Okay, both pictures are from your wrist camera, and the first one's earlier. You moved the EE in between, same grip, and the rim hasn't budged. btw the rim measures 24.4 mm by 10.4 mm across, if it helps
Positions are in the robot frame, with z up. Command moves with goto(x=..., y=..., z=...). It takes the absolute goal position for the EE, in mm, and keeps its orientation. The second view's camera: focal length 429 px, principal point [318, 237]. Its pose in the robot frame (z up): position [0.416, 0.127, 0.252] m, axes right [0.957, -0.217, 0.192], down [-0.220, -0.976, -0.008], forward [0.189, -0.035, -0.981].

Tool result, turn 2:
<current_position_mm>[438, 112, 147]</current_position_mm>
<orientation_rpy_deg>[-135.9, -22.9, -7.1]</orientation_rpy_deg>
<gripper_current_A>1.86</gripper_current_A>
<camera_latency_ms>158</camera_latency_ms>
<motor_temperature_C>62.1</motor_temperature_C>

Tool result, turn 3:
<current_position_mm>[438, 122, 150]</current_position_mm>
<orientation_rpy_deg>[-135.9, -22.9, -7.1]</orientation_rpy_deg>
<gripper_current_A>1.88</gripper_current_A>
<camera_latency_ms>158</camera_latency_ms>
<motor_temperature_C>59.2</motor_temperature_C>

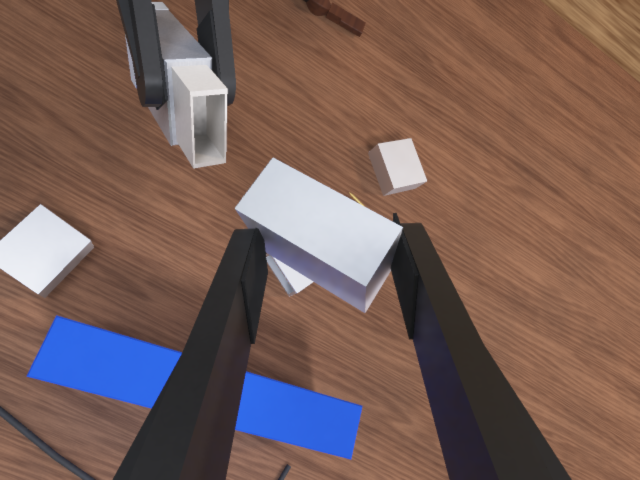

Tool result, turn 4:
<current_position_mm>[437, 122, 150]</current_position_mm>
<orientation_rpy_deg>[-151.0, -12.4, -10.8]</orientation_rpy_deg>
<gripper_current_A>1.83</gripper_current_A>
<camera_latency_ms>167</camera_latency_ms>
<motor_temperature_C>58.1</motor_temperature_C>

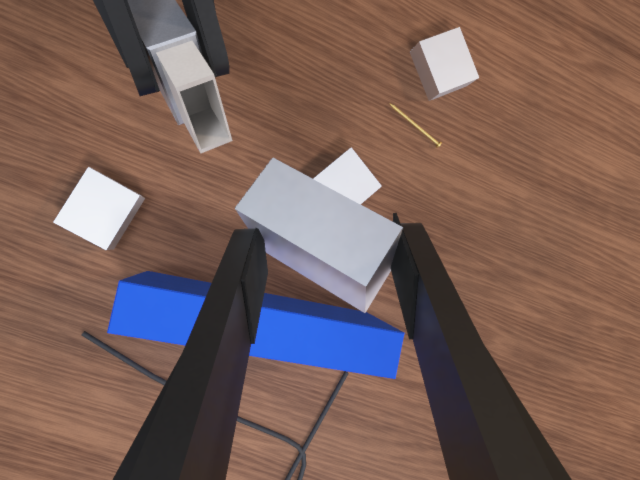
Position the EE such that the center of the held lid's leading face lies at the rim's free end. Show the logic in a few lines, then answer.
Now at [437, 122, 150]
Move by [-9, 30, -16]
x: 437 - 9 = 428
y: 122 + 30 = 152
z: 150 - 16 = 134
Answer: goto(x=428, y=152, z=134)
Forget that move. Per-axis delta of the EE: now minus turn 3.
[-1, 0, 0]
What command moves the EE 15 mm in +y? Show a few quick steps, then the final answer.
Now at [437, 122, 150]
Move by [0, 15, 0]
x: 437 + 0 = 437
y: 122 + 15 = 137
z: 150 + 0 = 150
Answer: goto(x=437, y=137, z=150)
